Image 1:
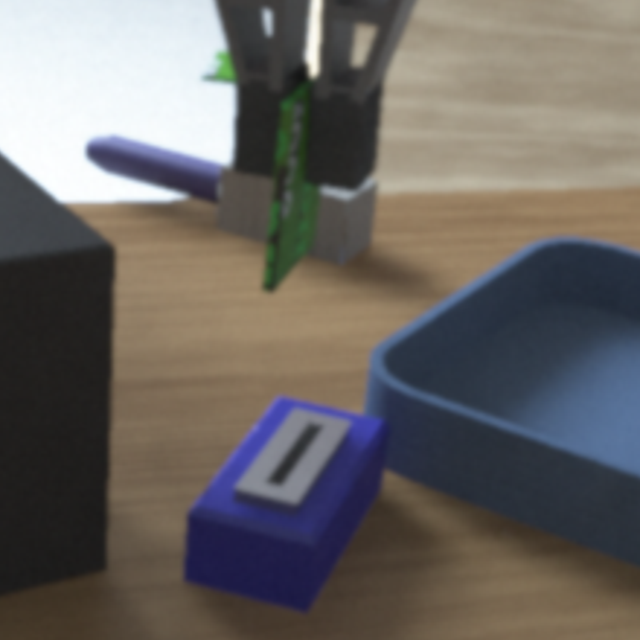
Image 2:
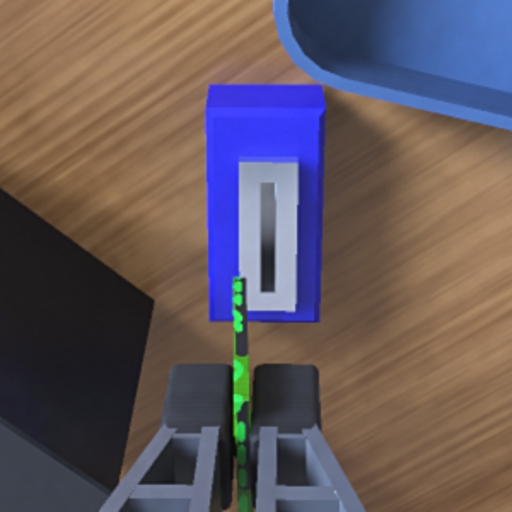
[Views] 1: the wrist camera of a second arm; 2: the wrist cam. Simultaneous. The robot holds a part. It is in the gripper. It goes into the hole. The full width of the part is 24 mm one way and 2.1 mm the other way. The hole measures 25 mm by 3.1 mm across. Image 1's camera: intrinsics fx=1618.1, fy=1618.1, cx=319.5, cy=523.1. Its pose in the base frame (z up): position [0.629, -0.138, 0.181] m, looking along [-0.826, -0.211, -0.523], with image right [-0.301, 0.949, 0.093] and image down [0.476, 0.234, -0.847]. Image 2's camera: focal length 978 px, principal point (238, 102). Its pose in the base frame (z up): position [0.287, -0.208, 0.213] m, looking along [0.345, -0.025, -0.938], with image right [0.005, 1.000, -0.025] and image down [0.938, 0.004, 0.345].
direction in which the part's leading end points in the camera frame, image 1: [-0.12, 0.84, 0.53]
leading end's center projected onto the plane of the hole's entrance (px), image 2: (245, 238)
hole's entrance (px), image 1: (295, 453)
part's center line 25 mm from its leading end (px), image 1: (306, 126)
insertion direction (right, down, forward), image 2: [0.03, -0.35, 0.94]
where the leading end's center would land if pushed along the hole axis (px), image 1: (272, 447)
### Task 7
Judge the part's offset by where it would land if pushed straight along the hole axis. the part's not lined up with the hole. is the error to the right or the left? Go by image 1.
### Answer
to the left
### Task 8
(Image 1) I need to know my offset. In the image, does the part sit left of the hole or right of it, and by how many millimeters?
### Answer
Left of it, 4.3 mm
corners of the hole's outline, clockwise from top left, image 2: (260, 182), (276, 182), (275, 293), (260, 292)
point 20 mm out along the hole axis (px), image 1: (305, 354)
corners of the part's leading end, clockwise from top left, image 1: (302, 242), (314, 245), (273, 294), (261, 291)
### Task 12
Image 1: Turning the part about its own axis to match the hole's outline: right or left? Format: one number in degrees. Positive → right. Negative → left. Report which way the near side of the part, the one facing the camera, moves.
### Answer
-1
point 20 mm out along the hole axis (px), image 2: (268, 291)
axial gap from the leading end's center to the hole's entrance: 35.4 mm
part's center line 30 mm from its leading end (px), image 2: (244, 463)
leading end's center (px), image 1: (288, 267)
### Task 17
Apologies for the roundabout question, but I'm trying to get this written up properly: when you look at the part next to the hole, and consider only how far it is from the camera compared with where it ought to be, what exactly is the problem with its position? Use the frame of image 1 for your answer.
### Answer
It's too far from the camera
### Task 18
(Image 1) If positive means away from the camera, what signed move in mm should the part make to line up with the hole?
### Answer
-1.2 mm
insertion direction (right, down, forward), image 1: [-0.09, 0.85, 0.52]
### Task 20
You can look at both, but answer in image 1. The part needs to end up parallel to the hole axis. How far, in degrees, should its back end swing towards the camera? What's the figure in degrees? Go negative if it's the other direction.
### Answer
0
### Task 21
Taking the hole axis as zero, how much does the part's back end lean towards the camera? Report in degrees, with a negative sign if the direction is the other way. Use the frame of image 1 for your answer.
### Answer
0
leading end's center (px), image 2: (241, 339)
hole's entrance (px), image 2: (267, 238)
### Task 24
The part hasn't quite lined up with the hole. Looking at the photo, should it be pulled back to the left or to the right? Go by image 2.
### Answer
It should be pulled back to the right.
